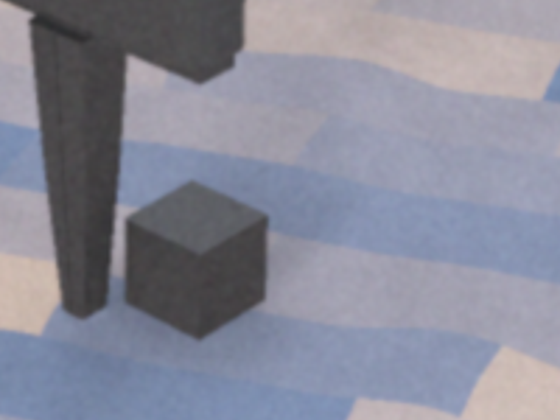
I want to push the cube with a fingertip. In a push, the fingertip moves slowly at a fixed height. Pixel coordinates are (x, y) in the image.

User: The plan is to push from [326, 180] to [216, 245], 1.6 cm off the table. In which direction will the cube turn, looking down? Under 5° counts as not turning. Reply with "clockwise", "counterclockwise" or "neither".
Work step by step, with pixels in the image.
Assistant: In the image, it goes mostly left.
The center of mass is at [195, 259].
The push's line passes through the center of mass.
Pushing left, through the center of mass, slides it with almost no turn.
Answer: neither
